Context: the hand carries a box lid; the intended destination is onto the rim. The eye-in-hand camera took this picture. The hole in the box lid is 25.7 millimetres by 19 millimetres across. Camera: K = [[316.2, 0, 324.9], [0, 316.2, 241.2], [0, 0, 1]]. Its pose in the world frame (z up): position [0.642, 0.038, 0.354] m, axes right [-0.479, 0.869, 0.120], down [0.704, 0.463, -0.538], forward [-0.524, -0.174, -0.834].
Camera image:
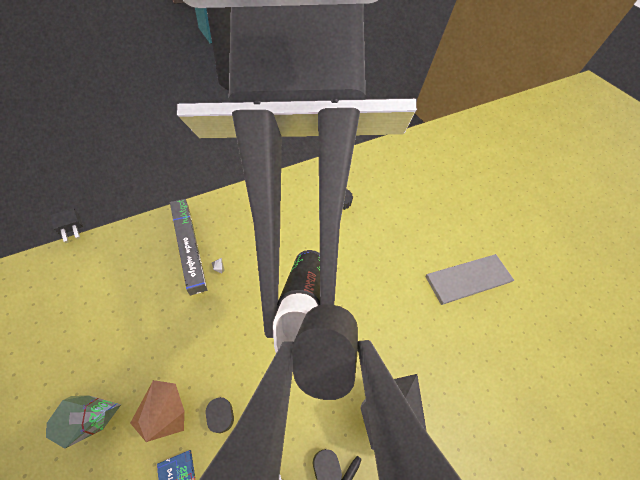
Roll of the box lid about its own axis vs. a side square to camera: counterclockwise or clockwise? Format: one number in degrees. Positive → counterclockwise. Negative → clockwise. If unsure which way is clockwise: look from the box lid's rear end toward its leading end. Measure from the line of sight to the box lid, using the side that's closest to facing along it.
13.2
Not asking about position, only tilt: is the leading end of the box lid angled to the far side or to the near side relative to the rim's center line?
Near side
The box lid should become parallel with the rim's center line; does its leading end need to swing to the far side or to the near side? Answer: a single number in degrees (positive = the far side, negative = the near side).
5.1
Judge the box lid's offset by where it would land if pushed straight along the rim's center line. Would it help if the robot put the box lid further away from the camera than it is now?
Yes
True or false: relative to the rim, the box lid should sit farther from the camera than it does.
True
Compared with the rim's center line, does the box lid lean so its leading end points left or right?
Right
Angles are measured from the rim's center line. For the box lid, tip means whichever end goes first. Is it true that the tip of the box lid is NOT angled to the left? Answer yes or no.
yes
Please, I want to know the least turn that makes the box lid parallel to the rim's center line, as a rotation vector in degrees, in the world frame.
[-3, -7, 5]
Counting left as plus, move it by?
14 mm
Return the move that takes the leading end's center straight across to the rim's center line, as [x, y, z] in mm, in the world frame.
[7.2, -11.7, -2.6]
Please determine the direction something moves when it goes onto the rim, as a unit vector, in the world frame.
[-0.66, -0.25, -0.70]
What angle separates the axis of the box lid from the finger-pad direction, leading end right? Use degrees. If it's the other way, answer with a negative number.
9.2
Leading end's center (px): (330,336)
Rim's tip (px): (295,336)
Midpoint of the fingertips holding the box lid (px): (326,345)
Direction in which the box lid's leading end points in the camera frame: [0.15, -0.27, 0.95]
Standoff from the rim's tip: 2 mm
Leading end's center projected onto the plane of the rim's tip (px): (330,334)
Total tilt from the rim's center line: 9.0°
